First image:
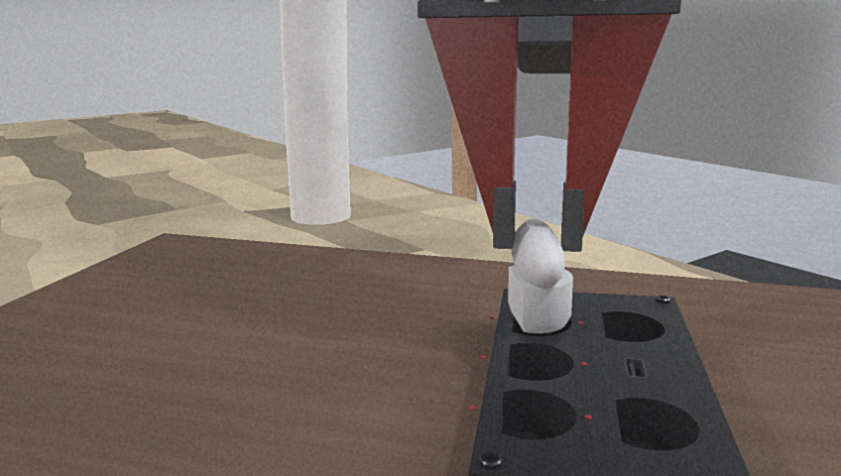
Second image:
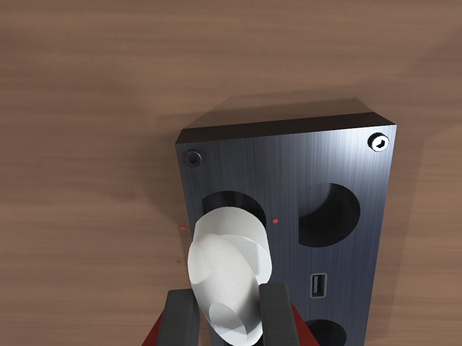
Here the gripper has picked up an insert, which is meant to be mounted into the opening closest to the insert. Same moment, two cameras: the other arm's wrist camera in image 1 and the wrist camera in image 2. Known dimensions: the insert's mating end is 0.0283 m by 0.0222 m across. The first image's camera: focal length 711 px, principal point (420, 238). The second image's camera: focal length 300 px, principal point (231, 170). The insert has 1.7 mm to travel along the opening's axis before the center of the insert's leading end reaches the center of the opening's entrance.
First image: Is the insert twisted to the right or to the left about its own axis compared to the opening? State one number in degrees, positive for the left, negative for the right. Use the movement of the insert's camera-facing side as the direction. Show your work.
Across its leading end, its midline runs from (511, 321) to (557, 318)
Matched to the opening, that would run from (510, 318) to (559, 321)
So it's rolled about 17° to the right
Answer: -17
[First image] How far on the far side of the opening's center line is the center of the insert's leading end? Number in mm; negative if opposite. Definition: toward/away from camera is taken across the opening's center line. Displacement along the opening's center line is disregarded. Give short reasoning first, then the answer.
The first image: leading end at (534, 320), opening at (534, 320)
The second image: leading end at (228, 233), opening at (228, 224)
Let g be the gap along the axis, d the offset away from the first image's camera, and s the offset to the right in the first image
s ≈ -0.1 mm
In the first image it looks 0.3 mm out along the axis: 0.92 g + 0.4 d = 0.3
In the second image it looks 3.7 mm out along the axis: 0.58 g - 0.81 d - 0.09 s = 3.7
Solving: g = 1.8 mm, d = -3.3 mm
Answer: -3.3
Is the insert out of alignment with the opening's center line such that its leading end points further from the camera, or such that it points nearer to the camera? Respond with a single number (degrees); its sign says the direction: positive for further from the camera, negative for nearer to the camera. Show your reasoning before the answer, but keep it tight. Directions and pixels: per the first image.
Leading end at (534, 320)
30 mm back along its center line: (537, 248)
If it were straight, that would be at (537, 248)
The difference has a component of 0.0 px nearer to the camera
At about 0.79 px/mm, that's 0.0 / 0.79 = 0.0 mm
Its tail end leans asin(0.0 / 30) = 0° that way
Answer: 0
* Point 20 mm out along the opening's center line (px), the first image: (536, 274)
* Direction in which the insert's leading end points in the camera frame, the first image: [0.02, 0.96, 0.29]
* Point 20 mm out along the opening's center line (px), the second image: (227, 260)
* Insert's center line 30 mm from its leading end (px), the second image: (228, 296)
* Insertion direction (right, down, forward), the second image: [0.00, -0.43, 0.90]
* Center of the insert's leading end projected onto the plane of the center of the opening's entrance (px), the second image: (228, 231)
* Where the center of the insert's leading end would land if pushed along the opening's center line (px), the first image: (534, 324)
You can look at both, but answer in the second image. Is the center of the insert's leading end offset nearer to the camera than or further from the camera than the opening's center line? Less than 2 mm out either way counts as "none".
Further
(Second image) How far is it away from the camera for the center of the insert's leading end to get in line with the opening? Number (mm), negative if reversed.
-3.3
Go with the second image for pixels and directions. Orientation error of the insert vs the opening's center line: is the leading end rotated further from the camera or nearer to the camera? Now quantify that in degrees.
0 degrees
